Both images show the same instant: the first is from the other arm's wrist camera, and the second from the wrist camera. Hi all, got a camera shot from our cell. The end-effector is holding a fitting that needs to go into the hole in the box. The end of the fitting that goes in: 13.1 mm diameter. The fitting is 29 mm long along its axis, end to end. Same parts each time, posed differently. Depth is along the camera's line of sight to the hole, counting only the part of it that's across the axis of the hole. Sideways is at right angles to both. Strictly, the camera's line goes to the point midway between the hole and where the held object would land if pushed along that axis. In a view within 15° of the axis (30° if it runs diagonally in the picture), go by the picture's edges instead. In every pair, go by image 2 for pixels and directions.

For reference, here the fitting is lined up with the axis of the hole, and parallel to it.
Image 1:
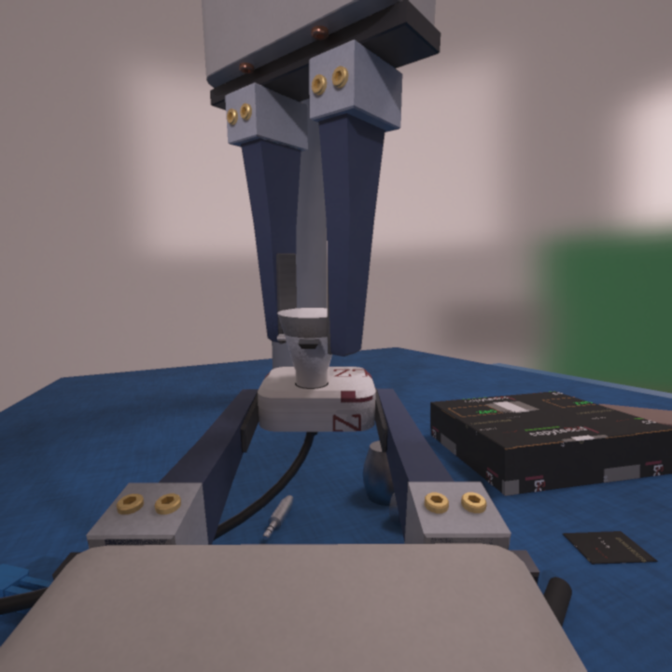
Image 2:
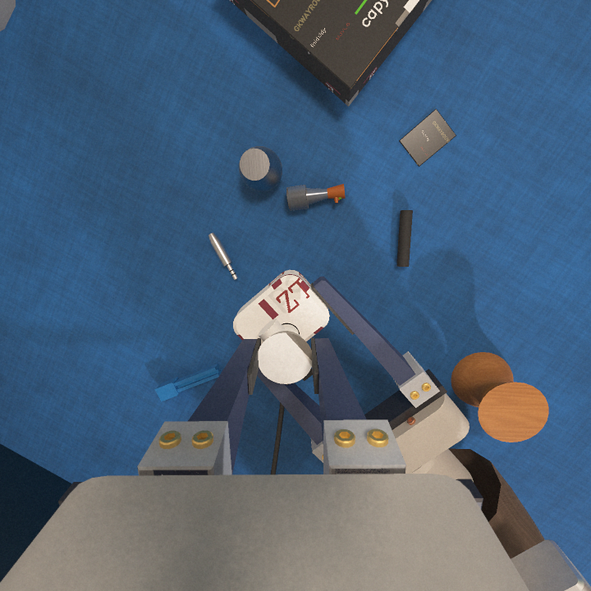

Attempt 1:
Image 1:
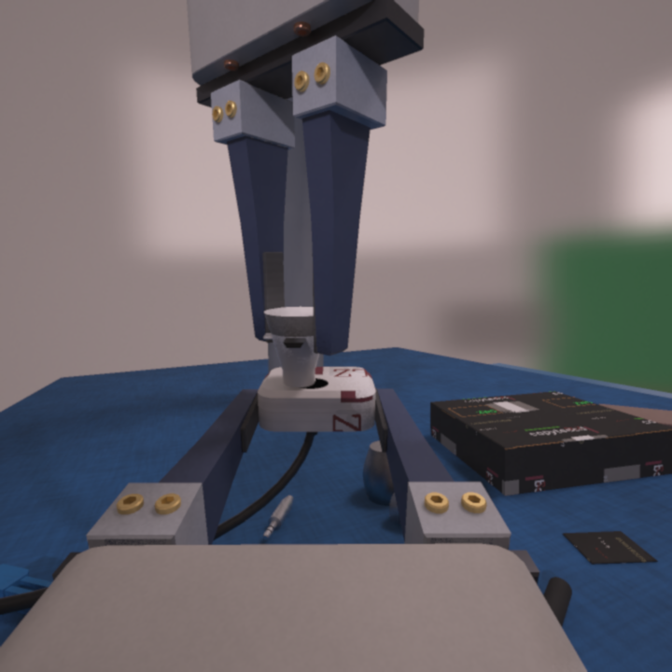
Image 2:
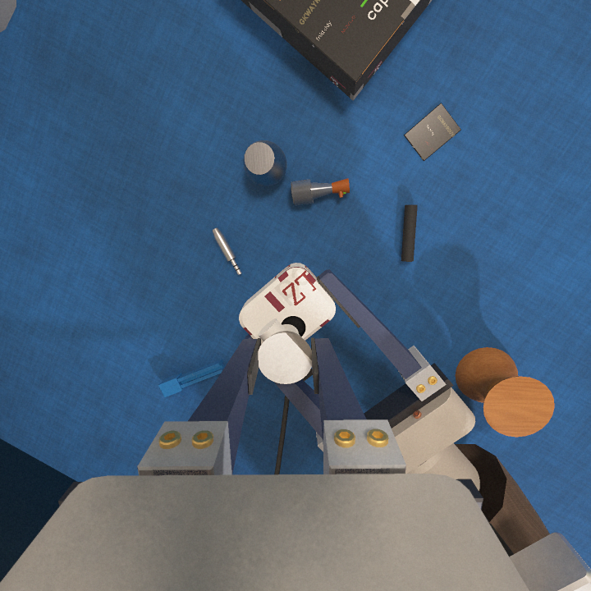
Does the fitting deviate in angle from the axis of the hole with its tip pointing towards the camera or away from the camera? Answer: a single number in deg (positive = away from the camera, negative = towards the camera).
0
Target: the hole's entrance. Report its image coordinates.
(293, 327)
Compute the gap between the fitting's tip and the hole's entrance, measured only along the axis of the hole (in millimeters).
1 mm

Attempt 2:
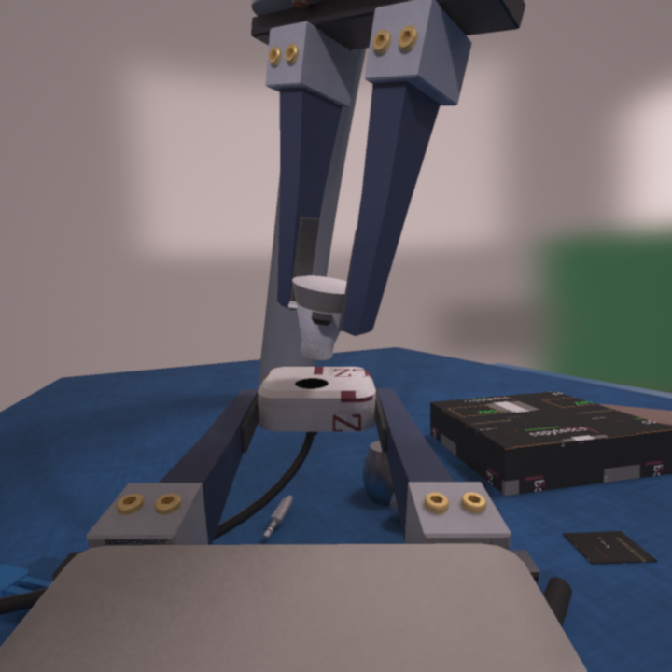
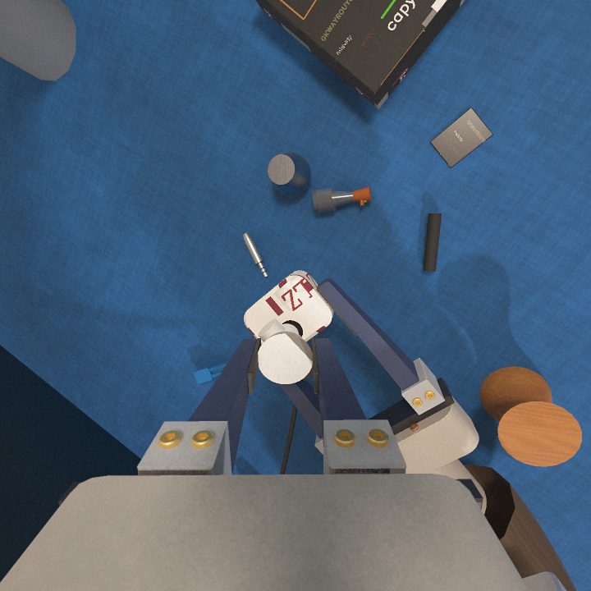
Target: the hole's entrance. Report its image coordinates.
(291, 331)
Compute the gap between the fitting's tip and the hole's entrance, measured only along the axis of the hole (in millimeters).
12 mm

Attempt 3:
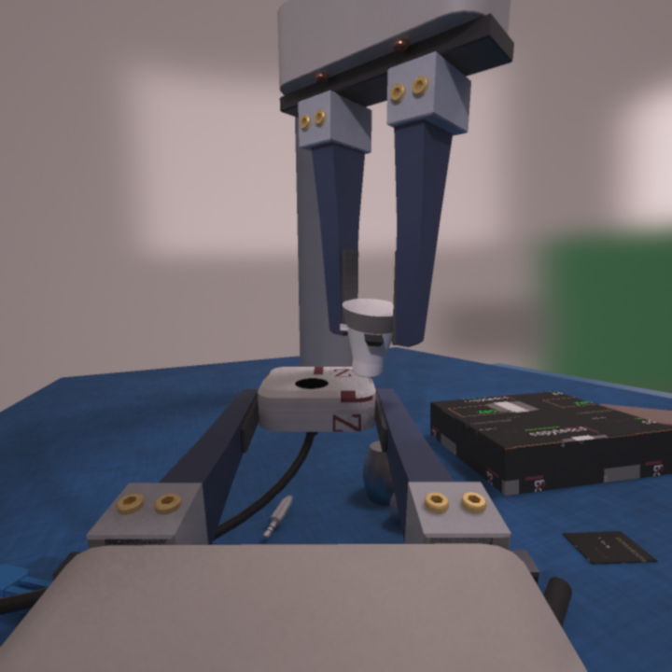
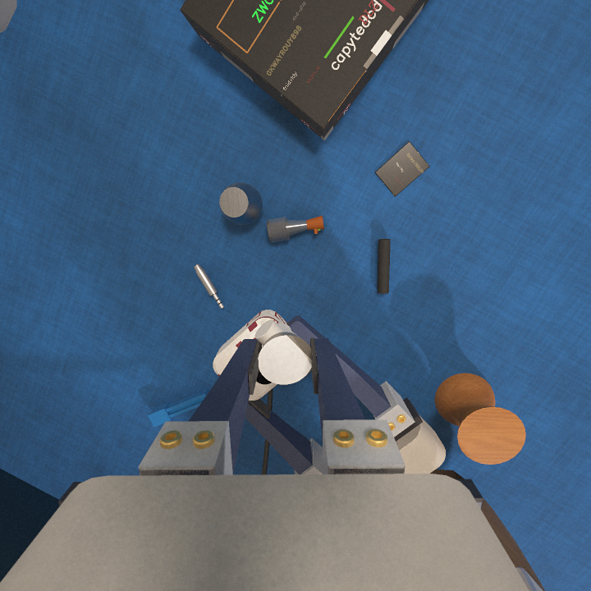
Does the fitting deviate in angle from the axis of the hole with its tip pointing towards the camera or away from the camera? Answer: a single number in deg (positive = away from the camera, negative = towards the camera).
-2
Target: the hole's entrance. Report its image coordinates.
(264, 373)
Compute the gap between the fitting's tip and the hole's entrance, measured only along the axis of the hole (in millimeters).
2 mm

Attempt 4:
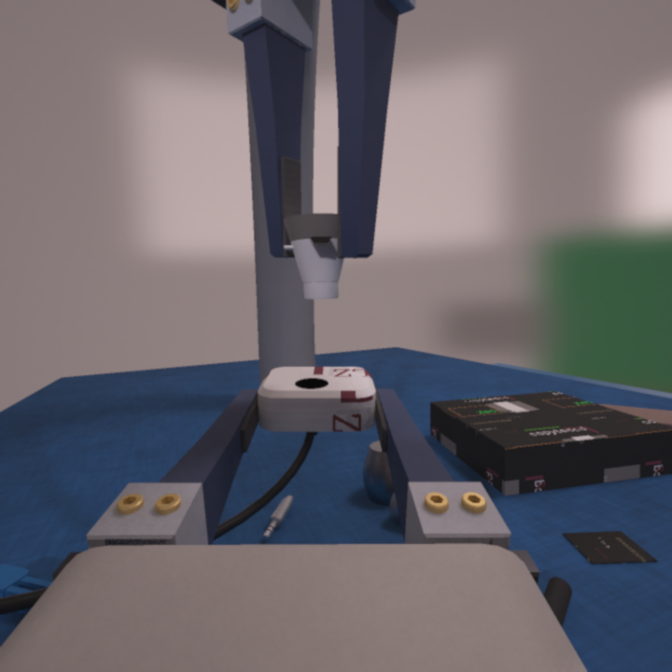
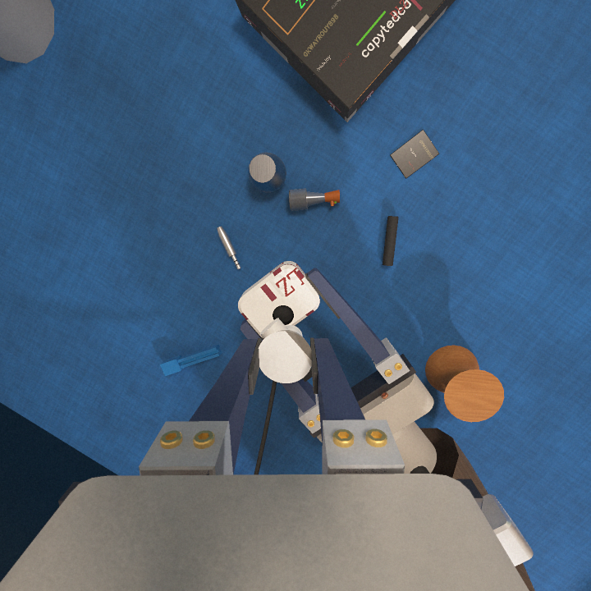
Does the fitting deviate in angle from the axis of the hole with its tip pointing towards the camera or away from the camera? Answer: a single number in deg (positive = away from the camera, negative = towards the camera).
2
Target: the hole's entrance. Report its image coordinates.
(283, 315)
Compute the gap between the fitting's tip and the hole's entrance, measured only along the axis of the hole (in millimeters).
35 mm
